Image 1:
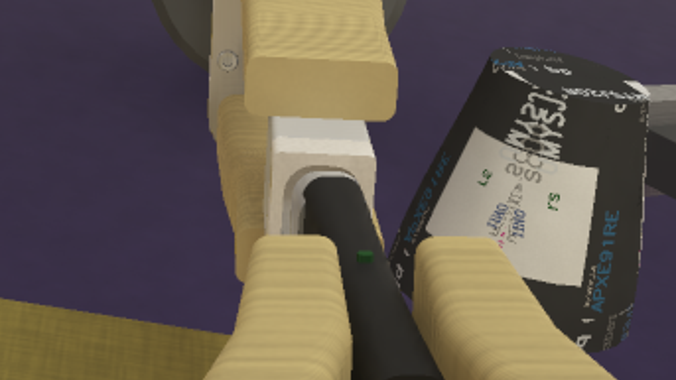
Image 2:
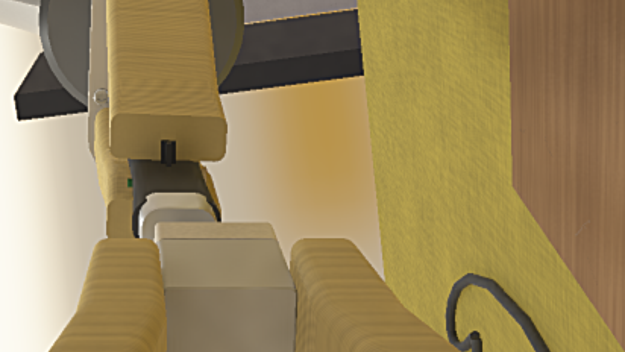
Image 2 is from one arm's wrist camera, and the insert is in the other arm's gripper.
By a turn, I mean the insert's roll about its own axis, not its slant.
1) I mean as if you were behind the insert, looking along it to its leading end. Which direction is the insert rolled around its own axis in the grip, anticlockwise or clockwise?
clockwise

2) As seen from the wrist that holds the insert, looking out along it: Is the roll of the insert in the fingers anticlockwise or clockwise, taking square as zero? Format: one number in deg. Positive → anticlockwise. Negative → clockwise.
-1.7

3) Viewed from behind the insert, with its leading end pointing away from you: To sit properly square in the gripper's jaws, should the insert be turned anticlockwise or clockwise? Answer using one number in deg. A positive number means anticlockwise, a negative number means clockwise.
+1.7

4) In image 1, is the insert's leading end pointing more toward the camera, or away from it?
away
